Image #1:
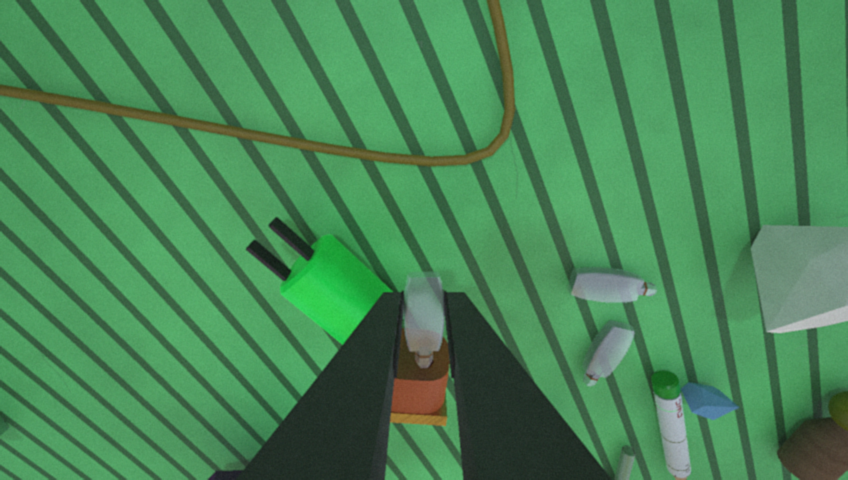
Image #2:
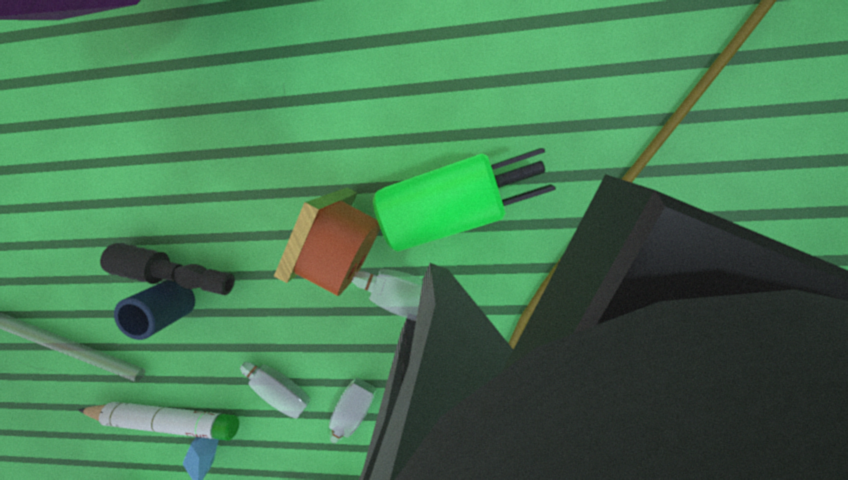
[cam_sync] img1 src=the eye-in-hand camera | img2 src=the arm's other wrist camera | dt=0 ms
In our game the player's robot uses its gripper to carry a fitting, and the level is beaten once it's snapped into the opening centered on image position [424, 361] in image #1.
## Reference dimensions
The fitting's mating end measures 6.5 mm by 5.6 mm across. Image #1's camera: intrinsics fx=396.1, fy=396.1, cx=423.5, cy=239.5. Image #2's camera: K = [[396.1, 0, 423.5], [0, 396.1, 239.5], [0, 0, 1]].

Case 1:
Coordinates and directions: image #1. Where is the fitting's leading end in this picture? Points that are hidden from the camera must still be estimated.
[423, 365]
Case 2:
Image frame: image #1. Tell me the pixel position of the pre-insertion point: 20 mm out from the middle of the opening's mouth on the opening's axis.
[429, 318]
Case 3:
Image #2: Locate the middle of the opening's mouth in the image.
[352, 271]
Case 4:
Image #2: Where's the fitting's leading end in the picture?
[353, 276]
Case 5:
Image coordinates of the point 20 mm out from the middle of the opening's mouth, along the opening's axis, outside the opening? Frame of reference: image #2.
[403, 298]
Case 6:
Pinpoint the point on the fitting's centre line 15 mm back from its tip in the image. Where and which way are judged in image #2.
[395, 291]
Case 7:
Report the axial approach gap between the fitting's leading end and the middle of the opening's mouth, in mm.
1.9
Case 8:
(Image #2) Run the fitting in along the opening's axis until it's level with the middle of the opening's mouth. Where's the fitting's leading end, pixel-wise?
[348, 274]
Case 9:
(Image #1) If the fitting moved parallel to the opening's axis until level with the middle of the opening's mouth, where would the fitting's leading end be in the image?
[423, 369]
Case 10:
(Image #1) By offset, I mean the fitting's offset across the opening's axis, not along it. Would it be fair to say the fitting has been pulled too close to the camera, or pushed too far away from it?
pulled
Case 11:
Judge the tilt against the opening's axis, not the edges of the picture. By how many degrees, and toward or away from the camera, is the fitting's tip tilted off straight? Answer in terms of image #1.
8 degrees, toward the camera.
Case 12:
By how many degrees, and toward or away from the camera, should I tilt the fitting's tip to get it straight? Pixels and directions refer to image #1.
8 degrees, away from the camera.
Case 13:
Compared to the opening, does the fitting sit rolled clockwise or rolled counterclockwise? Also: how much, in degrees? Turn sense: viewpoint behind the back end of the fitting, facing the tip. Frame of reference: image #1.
2 deg counterclockwise
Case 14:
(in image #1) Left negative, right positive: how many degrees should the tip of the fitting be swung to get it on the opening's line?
-6°
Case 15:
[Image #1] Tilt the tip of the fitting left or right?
Left
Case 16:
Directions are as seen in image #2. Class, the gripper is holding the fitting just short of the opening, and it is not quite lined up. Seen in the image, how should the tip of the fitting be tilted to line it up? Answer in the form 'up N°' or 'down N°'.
up 8°
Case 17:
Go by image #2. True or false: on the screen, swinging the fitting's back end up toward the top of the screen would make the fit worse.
True
